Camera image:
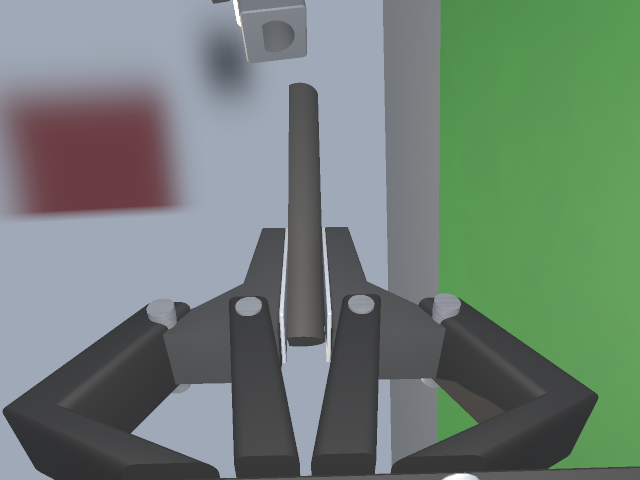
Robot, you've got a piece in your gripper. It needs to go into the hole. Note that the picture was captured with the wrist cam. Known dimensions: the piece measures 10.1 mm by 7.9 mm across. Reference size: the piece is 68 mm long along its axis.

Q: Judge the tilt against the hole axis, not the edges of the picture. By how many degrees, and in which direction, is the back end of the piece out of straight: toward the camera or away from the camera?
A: 2.7°, toward the camera
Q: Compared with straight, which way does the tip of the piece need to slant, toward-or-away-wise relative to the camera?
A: Toward the camera
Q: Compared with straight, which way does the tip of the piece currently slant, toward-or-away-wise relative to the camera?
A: Away from the camera
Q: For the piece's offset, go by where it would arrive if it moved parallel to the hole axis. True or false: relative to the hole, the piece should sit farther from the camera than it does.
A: False
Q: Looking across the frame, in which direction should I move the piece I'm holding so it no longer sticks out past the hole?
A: To the left.
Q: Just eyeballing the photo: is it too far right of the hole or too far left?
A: It's too far right.
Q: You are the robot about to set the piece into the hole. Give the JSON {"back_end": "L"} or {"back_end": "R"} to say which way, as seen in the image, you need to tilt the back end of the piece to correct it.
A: {"back_end": "R"}
